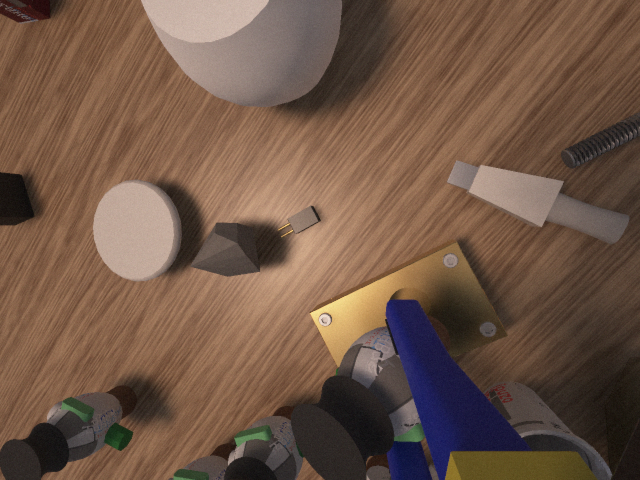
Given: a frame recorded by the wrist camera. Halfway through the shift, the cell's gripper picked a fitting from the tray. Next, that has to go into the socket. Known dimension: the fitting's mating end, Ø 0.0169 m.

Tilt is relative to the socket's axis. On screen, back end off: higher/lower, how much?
Lower, 14°
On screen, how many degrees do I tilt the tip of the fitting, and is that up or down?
14°, down
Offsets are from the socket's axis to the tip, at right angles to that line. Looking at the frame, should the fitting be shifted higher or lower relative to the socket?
Higher
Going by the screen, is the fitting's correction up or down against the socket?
The correction is up on the screen.
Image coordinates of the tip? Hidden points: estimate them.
(428, 334)
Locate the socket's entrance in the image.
(409, 308)
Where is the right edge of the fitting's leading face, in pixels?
(449, 341)
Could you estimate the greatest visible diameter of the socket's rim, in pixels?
45 px
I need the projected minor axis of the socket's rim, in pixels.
42 px
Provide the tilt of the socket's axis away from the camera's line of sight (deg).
14°
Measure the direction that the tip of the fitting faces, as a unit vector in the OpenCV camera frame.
[0.65, -0.29, 0.70]
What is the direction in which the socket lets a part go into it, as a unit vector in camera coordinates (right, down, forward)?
[0.26, -0.07, 0.96]
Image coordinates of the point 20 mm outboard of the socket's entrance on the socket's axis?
(409, 322)
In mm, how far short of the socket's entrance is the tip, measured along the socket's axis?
Unclear from nearly end-on: probably 7 to 24 mm. A side view would help.
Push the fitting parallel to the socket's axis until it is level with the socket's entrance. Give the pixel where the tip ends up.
(426, 319)
